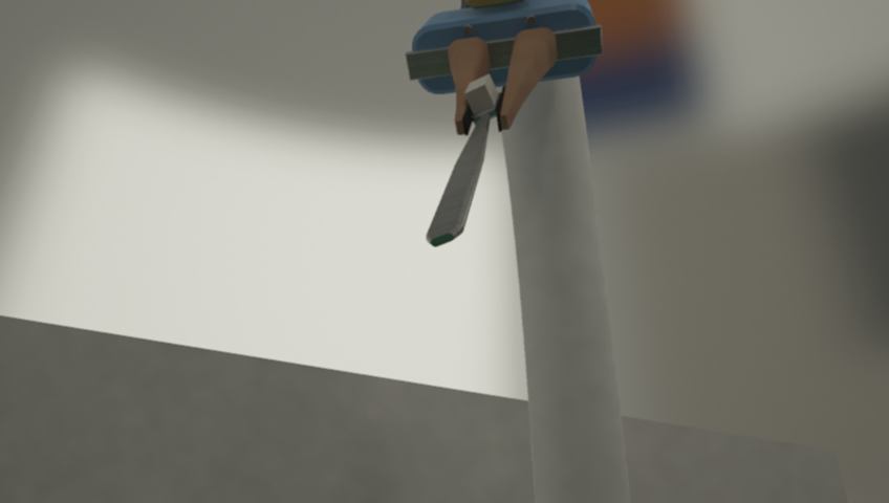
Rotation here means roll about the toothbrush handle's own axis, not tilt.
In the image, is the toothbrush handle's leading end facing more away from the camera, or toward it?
toward

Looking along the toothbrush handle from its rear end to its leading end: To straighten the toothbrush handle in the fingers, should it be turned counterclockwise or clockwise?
counterclockwise
